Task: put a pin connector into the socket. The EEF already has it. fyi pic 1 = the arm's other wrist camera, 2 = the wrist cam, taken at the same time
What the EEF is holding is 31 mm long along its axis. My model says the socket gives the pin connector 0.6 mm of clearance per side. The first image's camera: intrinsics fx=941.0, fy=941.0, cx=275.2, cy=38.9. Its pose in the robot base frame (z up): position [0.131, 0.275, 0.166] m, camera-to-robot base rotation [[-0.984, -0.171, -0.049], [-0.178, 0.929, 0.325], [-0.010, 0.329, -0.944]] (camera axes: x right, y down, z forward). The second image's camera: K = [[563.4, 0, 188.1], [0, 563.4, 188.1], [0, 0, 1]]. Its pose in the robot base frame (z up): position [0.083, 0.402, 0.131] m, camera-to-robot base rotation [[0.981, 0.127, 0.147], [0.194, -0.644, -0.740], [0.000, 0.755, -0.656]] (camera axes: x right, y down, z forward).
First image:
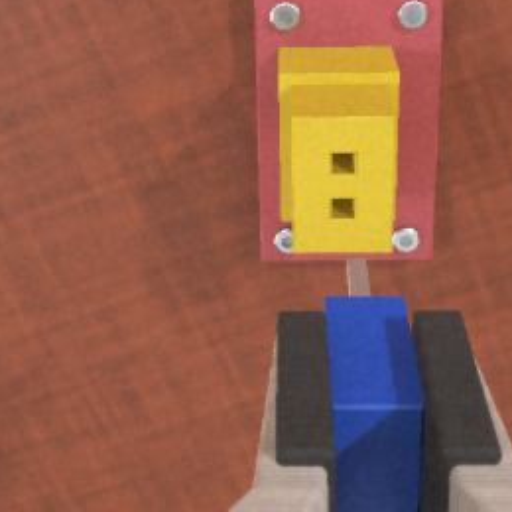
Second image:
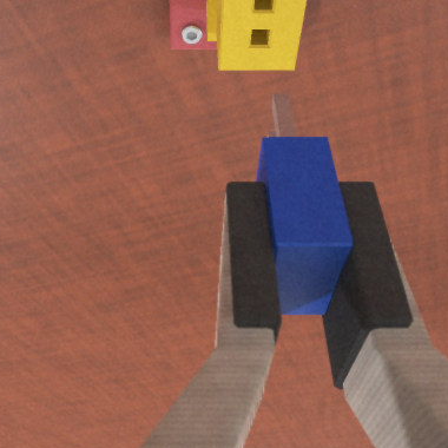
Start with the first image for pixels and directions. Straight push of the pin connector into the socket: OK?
Yes. It's lined up and straight, so guide it straight in.
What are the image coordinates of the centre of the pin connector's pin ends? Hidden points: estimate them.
(356, 292)
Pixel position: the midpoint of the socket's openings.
(343, 187)
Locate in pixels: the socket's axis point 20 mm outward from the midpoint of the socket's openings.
(351, 256)
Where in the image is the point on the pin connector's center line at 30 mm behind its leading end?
(375, 466)
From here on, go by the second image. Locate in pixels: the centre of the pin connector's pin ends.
(276, 118)
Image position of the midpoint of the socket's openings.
(262, 21)
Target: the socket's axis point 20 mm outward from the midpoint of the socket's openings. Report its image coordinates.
(272, 85)
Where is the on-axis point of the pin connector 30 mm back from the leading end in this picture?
(302, 274)
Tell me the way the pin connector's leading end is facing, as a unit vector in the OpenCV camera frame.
[-0.01, -0.75, 0.66]
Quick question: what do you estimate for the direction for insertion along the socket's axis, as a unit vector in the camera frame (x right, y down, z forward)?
[0.00, -0.75, 0.66]
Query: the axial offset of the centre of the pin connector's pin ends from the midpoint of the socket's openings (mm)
28.5 mm
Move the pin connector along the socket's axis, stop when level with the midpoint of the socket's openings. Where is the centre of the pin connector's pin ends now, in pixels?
(262, 21)
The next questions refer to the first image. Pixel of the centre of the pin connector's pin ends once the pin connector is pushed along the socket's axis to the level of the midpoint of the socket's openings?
(343, 187)
